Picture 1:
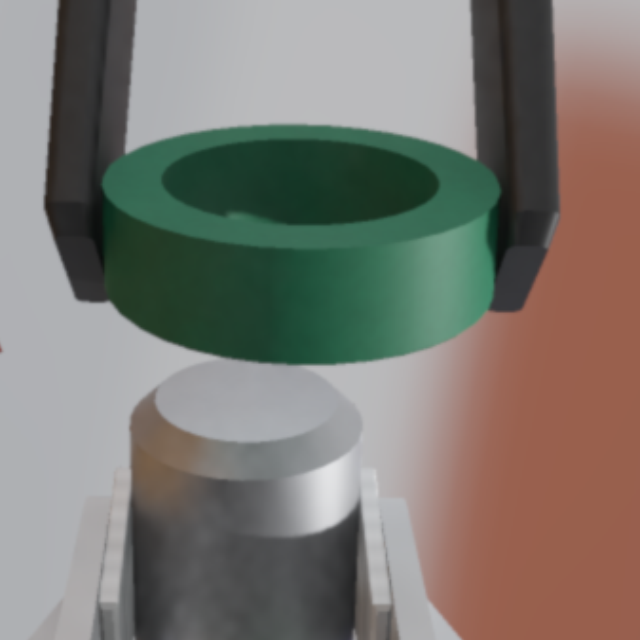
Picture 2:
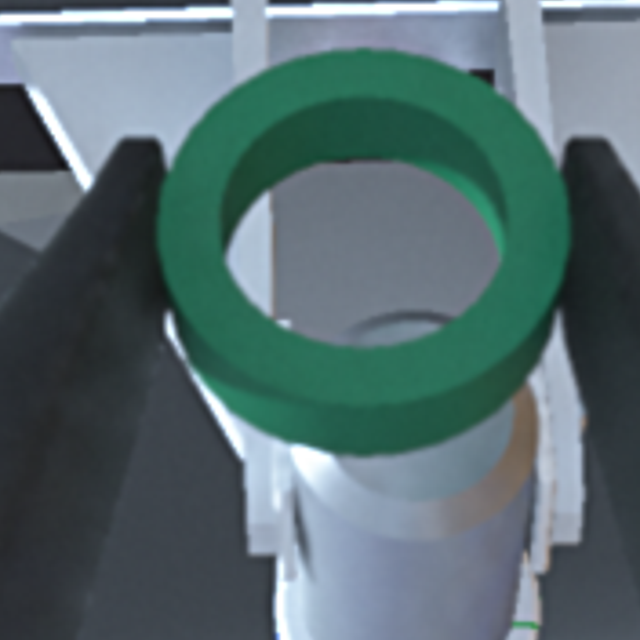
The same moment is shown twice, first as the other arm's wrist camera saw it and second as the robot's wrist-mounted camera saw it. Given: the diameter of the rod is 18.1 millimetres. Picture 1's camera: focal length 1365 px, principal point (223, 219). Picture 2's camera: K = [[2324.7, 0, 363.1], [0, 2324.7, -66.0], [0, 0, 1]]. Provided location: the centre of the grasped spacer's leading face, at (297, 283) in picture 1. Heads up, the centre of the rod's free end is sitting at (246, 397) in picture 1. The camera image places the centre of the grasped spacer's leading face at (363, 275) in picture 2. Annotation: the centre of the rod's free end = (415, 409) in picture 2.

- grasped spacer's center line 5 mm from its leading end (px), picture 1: (298, 217)
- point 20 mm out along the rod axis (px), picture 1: (248, 149)
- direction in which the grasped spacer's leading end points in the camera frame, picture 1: [0.00, 0.94, 0.34]
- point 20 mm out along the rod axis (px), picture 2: (421, 270)
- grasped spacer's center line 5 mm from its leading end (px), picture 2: (363, 239)
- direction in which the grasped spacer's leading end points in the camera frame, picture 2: [0.00, 0.61, 0.79]
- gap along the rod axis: 1.15 cm
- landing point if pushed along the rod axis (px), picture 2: (363, 353)
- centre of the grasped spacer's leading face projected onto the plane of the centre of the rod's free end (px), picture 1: (294, 426)

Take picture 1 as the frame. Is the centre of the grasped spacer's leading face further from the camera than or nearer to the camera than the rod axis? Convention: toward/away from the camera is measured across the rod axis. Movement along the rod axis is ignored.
nearer

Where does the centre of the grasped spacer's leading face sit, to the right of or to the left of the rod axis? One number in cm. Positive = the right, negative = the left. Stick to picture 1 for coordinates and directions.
0.37

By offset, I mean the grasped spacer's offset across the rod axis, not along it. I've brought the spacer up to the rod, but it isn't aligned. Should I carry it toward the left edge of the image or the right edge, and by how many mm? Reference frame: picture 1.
The left edge, 3.7 mm

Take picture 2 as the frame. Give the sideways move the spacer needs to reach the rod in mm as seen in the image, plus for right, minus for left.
+3.8 mm

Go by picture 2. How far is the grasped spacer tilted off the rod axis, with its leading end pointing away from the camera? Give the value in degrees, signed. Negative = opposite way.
0
